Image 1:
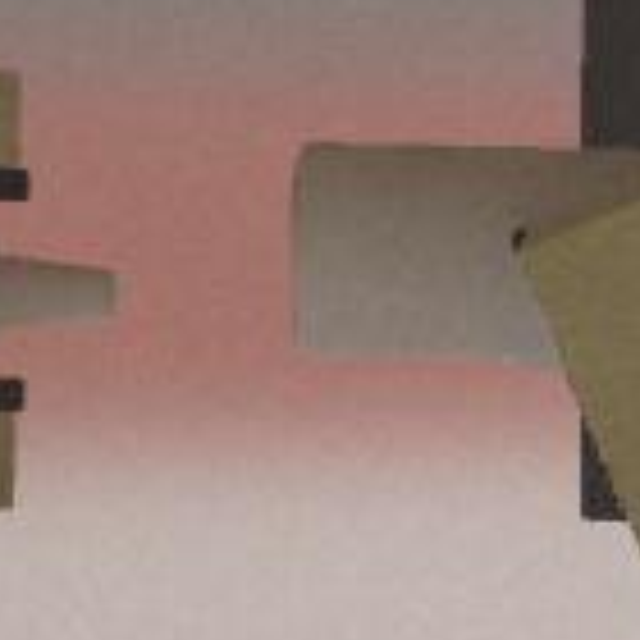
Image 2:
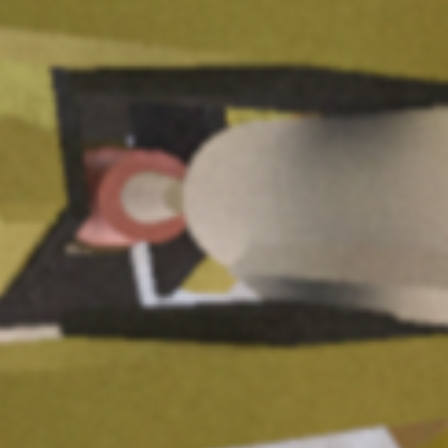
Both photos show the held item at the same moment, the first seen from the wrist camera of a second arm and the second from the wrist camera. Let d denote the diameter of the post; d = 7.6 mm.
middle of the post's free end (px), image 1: [112, 292]
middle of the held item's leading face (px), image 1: [300, 247]
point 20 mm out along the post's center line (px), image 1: [516, 298]
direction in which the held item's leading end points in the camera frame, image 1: [-0.99, -0.02, -0.13]
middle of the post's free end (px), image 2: [179, 197]
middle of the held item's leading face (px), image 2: [263, 197]
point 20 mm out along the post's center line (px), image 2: [290, 198]
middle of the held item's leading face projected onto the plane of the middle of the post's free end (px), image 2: [214, 197]
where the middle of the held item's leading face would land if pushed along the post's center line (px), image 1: [113, 244]
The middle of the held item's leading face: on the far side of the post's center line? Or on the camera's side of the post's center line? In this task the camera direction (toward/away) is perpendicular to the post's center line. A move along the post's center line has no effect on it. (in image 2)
far side
